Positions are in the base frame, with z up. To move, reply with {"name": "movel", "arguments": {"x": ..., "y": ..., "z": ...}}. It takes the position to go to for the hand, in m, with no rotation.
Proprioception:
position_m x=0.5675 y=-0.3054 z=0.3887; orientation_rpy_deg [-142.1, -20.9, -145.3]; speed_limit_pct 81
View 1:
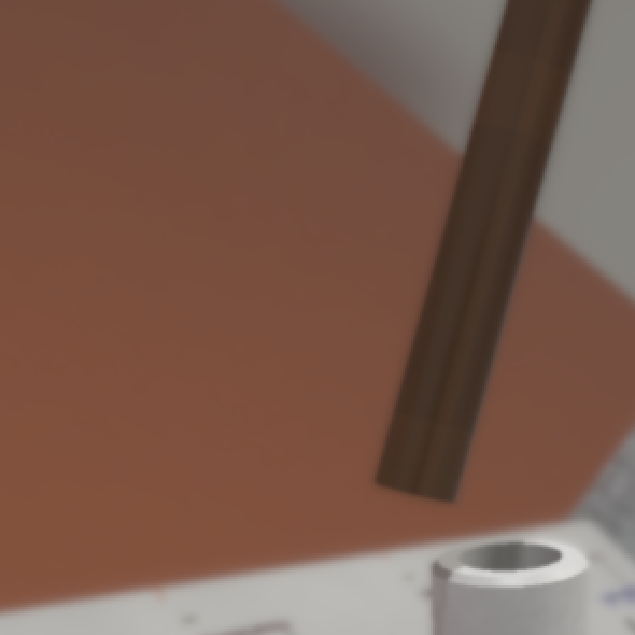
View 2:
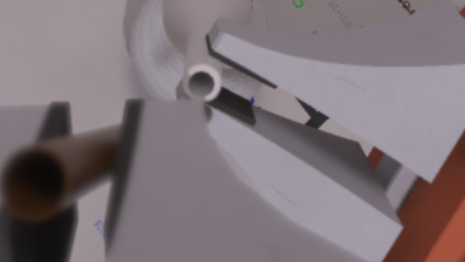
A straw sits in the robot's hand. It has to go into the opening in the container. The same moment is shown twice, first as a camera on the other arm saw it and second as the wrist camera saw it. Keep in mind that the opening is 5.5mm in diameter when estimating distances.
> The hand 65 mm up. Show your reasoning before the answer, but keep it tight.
Now at x=0.5675 y=-0.3054 z=0.3887
Move by x=0.0000 y=0.0000 z=0.0650
x: 0.5675 + 0.0000 = 0.5675
y: -0.3054 + 0.0000 = -0.3054
z: 0.3887 + 0.0650 = 0.4537
Final answer: {"name": "movel", "arguments": {"x": 0.5675, "y": -0.3054, "z": 0.4537}}
